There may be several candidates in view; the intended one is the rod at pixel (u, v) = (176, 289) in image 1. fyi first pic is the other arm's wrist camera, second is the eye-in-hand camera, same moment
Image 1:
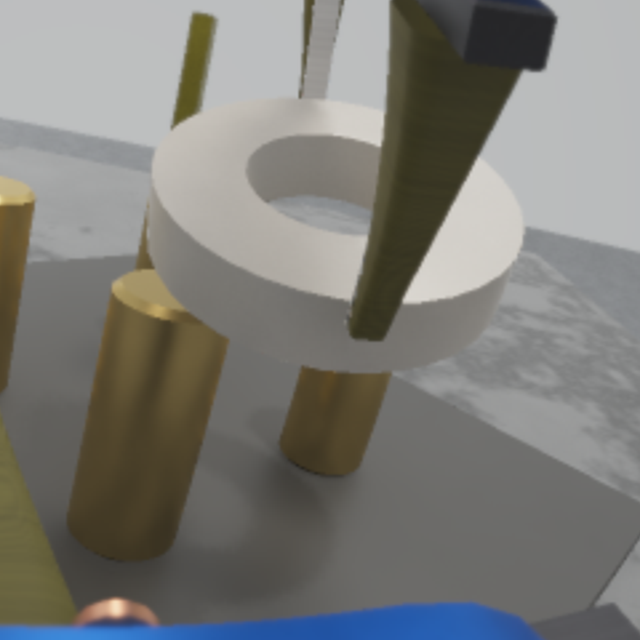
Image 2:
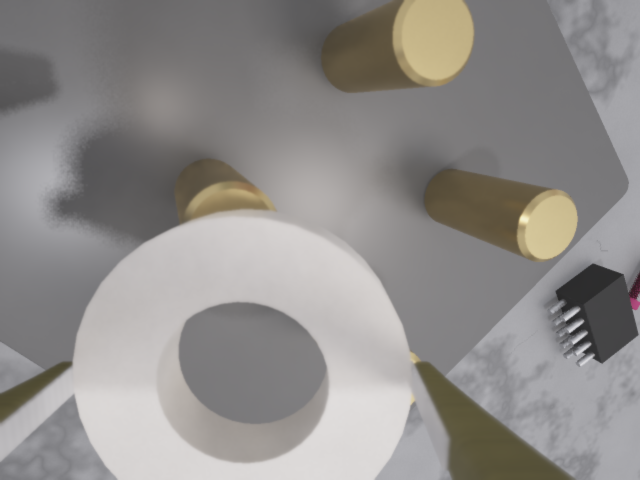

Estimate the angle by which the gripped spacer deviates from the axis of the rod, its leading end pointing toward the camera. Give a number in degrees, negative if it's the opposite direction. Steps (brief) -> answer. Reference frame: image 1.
If it were straight, the gripped spacer would be seen about 76° from end-on
It's seen about 56° from end-on
Its rear end leans 76 - 56 = 20° toward the camera, so its leading end points away from the camera
=> -20

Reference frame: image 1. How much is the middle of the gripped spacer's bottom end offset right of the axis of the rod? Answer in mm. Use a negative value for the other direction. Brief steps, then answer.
Leading end at [327, 245], rod at [176, 289]
Gap along the axis ≈ 12.7 mm
Pushed straight on, it lands at [311, 310]
Its miss has a component of 136.3 px right
Scale that way ≈ 5.42 px/mm
Offset = 136.3 / 5.42 = 25.1 mm
=> 25.1

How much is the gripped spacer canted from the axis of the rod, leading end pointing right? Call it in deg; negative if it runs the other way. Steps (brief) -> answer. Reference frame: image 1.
Leading end at [327, 245]
10 mm back along its center line: [337, 199]
If it were straight, that would be at [340, 193]
The difference has a component of 3.0 px left
At about 5.54 px/mm, that's 3.0 / 5.54 = 0.5 mm
Its rear end leans asin(0.5 / 10) = 3° that way, so its leading end points right
=> 3
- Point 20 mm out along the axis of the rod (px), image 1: [198, 183]
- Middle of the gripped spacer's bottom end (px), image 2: [253, 355]
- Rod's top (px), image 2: [233, 231]
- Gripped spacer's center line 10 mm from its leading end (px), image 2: [246, 375]
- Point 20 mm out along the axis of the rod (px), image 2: [248, 256]
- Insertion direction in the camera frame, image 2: [-0.32, -0.26, 0.91]
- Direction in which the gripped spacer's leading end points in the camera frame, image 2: [0.00, -0.17, 0.99]
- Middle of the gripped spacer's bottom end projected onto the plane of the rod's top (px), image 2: [243, 330]
